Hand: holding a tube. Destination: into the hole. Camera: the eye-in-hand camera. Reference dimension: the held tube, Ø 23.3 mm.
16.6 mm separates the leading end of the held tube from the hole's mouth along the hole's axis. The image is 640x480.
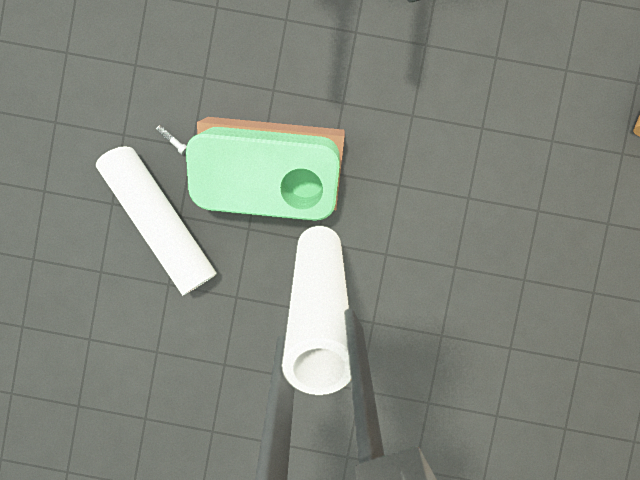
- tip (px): (319, 246)
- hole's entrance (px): (301, 189)
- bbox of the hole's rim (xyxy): [280, 168, 323, 209]
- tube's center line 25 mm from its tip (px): (319, 268)
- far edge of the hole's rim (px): (298, 209)
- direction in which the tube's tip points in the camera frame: [0.00, -0.41, 0.91]
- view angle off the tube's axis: 25 degrees
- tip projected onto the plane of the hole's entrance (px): (320, 233)

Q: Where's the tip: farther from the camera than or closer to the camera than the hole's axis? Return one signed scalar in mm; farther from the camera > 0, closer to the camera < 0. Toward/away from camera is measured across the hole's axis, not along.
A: +24

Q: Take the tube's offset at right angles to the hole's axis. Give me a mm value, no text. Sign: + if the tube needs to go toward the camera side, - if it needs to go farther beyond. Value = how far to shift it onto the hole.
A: 24

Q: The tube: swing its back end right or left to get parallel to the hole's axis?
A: left

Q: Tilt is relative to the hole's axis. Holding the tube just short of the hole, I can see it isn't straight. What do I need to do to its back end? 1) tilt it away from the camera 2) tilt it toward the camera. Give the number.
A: 1

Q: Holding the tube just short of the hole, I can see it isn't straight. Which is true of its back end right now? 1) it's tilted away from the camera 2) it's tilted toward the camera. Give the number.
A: 2
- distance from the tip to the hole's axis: 28 mm
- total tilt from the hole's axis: 3 degrees
